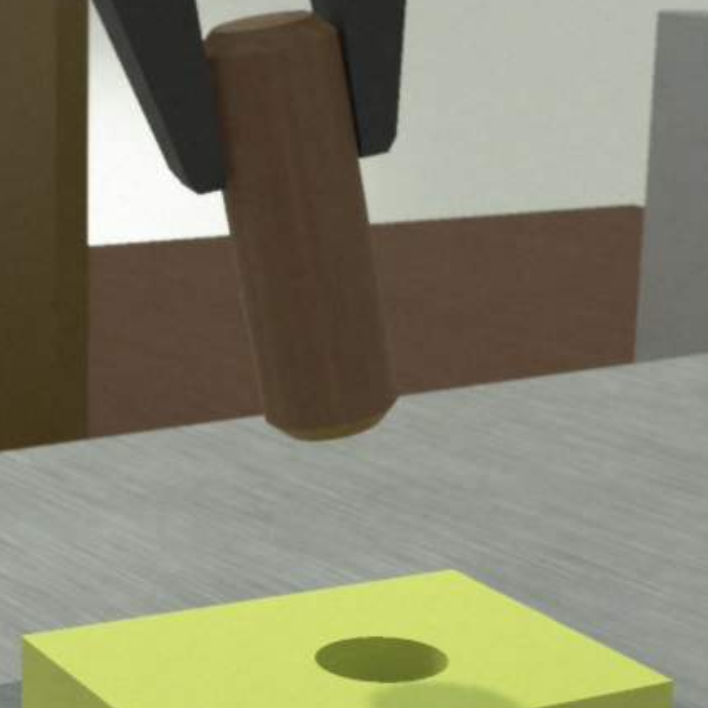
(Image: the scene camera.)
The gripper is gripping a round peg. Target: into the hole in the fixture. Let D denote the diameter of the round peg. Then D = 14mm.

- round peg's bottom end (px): x=334, y=423
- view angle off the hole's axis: 70.1°
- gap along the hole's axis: 25.3 mm
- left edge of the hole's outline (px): x=314, y=656
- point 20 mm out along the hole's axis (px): x=388, y=476
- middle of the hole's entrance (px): x=381, y=659
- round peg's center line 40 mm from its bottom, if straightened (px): x=347, y=29
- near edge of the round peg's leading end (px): x=334, y=439
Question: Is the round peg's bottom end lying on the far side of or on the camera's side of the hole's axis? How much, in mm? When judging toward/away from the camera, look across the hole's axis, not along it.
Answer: far side, 0.7 mm
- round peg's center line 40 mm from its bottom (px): x=265, y=38
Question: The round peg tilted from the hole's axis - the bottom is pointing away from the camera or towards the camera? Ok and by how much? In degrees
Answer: away, 5.1°
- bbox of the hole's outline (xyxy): [315, 636, 448, 682]
